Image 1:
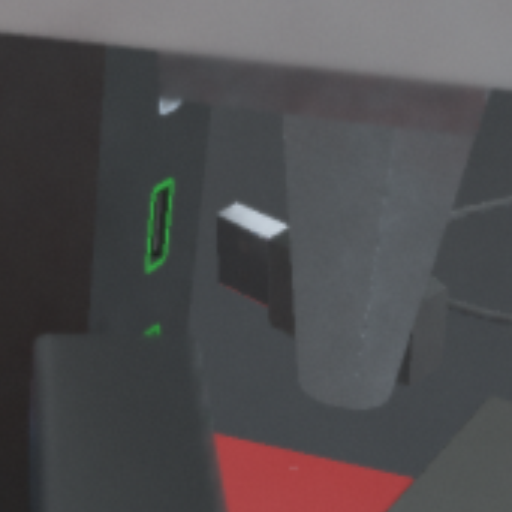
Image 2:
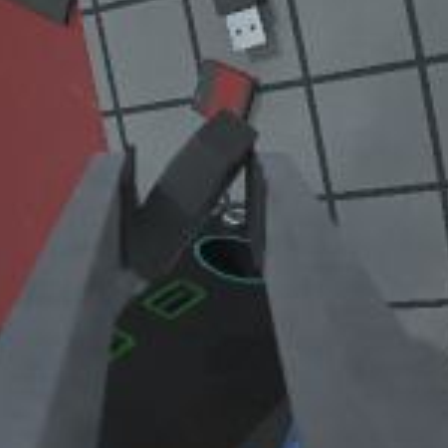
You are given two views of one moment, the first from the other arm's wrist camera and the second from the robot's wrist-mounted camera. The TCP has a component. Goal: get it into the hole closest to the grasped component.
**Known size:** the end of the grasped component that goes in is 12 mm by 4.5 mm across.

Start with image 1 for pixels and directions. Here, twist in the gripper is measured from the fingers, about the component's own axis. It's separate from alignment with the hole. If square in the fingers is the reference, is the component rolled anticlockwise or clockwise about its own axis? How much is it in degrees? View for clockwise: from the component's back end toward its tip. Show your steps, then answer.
Across its tip, its midline runs from [225, 208] to [228, 276]
Square in the fingers, that would run from [213, 218] to [239, 266]
So it's rolled about 25° clockwise
Answer: clockwise, 25 deg
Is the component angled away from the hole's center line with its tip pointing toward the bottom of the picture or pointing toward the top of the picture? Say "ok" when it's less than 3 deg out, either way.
up
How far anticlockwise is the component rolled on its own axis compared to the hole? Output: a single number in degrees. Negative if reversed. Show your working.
Across its tip, its midline runs from [225, 208] to [228, 276]
Matched to the hole, that would run from [231, 205] to [222, 279]
So it's rolled about 12° anticlockwise
Answer: +12
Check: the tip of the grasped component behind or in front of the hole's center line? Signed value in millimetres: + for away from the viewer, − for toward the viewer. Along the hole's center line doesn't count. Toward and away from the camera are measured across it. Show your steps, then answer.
Image 1: tip at [226, 242], hole at [159, 225]
Image 2: tip at [118, 298], hole at [98, 348]
Let g be the gap along the axis, d the offset away from image 1's camera, and s the offset downward in image 1
s ≈ -0.2 mm
In image 1 it looks 10.5 mm out along the axis: 0.91 g + 0.41 d = 10.5
In image 2 it looks 1.3 mm across the axis (right is positive): -0.57 d + 0.82 s = 1.3
Solving: g = 12.7 mm, d = -2.6 mm
Answer: -2.6
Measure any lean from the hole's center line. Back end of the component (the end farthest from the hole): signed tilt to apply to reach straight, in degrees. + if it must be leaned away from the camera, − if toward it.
16°
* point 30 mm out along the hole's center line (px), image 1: [340, 275]
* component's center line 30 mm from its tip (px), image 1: [387, 318]
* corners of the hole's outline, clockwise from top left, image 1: [154, 192], [170, 183], [163, 256], [148, 267]
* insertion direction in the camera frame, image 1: [-0.82, -0.31, 0.47]
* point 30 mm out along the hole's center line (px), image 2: [133, 200]
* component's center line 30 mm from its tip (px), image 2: [205, 168]
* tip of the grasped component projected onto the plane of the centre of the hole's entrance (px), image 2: [104, 357]
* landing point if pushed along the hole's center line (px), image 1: [152, 222]
